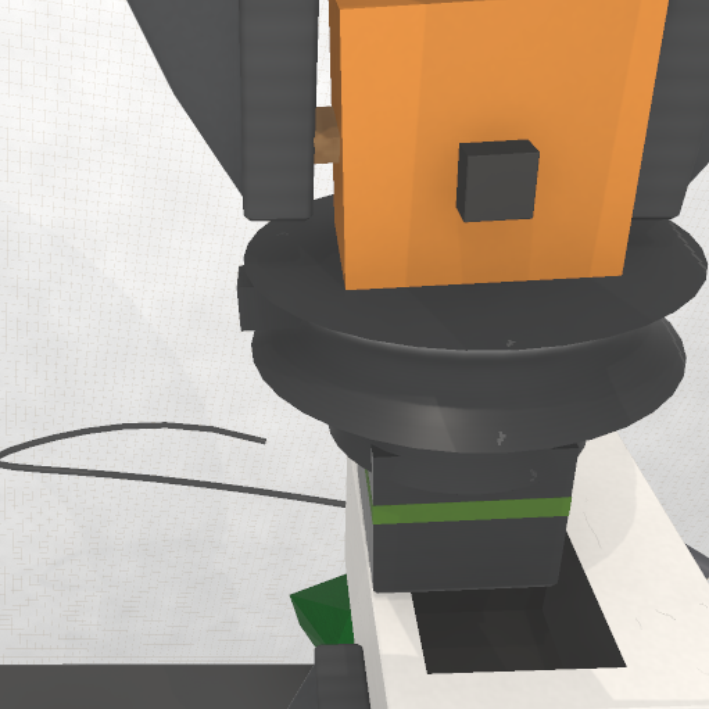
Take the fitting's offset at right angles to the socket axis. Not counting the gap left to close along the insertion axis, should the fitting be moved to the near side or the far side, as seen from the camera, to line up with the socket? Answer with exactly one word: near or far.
near
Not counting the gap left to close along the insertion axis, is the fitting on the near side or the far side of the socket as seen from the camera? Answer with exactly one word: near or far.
far
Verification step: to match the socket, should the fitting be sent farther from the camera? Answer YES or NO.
NO
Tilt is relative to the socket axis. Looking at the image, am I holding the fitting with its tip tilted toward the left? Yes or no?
No
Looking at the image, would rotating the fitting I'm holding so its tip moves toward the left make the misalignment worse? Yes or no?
No
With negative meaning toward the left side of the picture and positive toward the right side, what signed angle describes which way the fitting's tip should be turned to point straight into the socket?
-2°
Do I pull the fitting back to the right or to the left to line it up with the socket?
right
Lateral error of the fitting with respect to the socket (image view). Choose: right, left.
Left
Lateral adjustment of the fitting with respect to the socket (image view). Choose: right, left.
Right
